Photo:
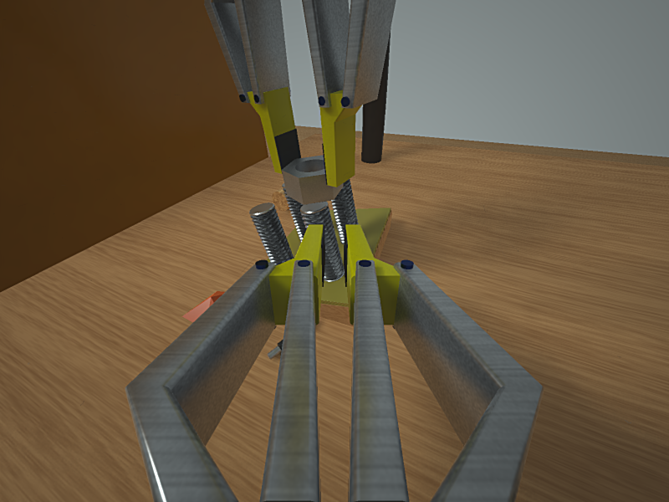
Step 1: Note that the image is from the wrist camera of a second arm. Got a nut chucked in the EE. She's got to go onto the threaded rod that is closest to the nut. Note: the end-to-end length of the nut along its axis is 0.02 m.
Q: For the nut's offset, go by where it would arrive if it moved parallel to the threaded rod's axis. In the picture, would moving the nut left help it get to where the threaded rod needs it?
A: Yes
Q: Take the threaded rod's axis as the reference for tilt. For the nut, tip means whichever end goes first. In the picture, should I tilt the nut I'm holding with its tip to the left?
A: No
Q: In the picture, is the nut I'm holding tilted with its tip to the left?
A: Yes
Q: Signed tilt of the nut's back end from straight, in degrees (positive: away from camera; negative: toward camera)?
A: -7°
